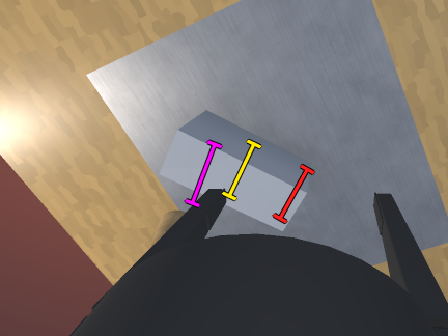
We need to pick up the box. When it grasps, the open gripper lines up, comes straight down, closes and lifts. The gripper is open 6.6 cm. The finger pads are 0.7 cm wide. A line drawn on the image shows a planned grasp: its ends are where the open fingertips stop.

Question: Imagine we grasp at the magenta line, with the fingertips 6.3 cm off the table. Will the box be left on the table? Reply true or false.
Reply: true
